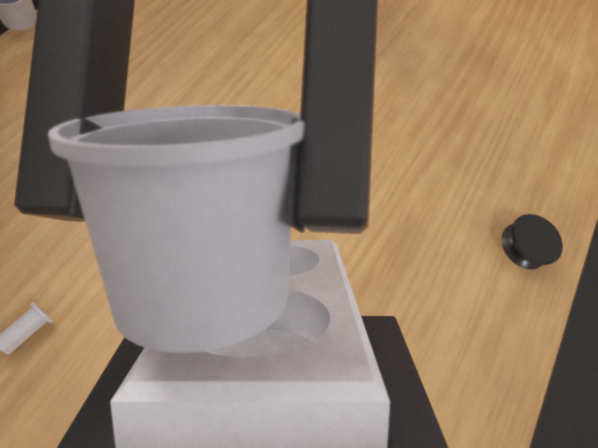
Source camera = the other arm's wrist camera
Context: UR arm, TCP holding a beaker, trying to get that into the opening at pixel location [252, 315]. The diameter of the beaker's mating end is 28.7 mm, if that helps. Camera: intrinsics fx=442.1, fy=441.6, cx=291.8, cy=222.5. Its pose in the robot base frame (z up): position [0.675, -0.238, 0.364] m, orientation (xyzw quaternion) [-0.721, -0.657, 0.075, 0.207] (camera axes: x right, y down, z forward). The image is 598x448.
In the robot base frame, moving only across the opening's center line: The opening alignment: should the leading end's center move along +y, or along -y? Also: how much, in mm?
10.2 mm +y

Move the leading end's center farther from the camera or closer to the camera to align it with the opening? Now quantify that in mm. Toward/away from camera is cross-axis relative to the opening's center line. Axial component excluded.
17.6 mm farther

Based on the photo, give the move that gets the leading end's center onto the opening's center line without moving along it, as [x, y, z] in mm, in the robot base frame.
[-10.2, 10.2, -13.6]

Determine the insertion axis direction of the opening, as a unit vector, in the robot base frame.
[0.80, 0.00, -0.60]

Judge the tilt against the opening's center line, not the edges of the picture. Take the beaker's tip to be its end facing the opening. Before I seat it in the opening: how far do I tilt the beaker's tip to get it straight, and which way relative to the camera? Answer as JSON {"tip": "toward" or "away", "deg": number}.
{"tip": "toward", "deg": 8}

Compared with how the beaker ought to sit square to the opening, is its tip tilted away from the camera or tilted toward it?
Away from the camera

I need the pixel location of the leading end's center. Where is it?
(203, 297)

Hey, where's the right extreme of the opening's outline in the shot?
(328, 310)

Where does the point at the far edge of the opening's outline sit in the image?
(248, 286)

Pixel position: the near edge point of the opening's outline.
(258, 356)

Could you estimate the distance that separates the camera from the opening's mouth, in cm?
9.9 cm

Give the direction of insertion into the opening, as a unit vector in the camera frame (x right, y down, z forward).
[0.00, 0.97, 0.24]

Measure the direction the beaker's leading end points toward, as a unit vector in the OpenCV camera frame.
[0.02, 0.93, 0.38]

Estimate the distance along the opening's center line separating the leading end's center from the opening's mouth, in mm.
12.3

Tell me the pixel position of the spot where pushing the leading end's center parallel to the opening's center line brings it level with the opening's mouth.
(206, 362)
